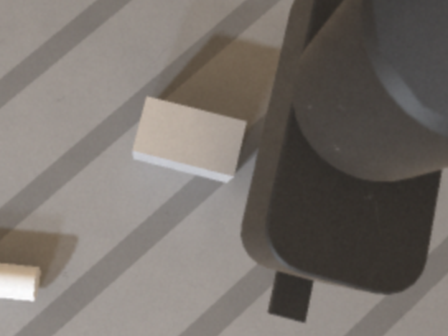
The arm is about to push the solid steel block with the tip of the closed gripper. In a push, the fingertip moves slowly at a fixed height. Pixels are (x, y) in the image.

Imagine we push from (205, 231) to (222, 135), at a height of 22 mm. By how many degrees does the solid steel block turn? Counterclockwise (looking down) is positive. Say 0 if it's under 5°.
52
